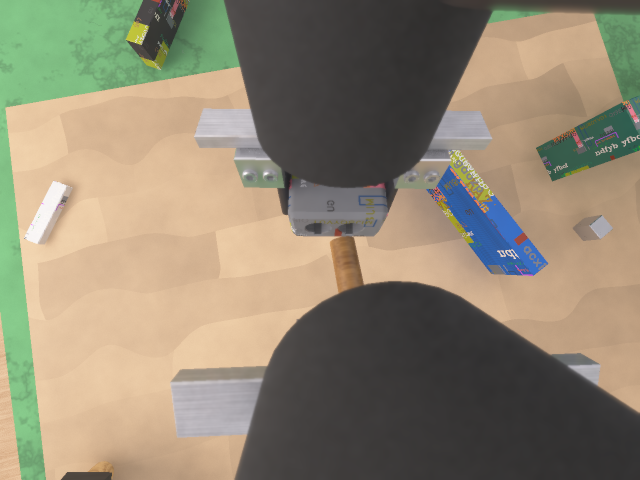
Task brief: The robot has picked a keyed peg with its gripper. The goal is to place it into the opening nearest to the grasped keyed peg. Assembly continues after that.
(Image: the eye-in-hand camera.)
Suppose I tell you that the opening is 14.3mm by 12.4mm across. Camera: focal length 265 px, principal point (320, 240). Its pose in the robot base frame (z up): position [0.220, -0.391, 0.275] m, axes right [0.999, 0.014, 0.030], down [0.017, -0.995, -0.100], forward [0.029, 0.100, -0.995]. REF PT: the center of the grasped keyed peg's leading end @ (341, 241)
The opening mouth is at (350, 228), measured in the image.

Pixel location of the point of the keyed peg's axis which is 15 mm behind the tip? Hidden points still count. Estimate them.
(347, 271)
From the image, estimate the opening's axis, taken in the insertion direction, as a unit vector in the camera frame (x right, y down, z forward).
[0.00, -0.93, 0.35]
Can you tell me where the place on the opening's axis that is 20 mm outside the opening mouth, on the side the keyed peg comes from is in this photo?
(352, 268)
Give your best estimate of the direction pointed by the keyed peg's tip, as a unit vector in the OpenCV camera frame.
[-0.15, -0.93, 0.35]
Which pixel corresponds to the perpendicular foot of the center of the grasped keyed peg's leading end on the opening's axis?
(351, 240)
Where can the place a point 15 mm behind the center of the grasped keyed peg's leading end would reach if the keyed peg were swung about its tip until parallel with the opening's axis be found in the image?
(342, 271)
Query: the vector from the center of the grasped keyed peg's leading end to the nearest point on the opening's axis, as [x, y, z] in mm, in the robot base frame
[4.5, 0.1, 0.2]
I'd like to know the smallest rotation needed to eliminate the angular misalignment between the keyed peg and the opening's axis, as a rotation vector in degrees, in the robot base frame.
[0, -2, -8]
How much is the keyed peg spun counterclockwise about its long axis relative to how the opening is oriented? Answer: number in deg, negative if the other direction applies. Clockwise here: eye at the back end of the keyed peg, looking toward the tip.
0
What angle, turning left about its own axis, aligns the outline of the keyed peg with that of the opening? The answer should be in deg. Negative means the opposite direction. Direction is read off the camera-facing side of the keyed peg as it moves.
0
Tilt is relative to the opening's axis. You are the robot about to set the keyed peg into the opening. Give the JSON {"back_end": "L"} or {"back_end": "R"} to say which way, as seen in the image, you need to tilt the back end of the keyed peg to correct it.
{"back_end": "L"}
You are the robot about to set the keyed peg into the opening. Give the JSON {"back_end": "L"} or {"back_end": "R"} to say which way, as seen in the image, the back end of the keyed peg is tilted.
{"back_end": "R"}
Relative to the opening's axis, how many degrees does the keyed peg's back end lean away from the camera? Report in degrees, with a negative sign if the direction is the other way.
1
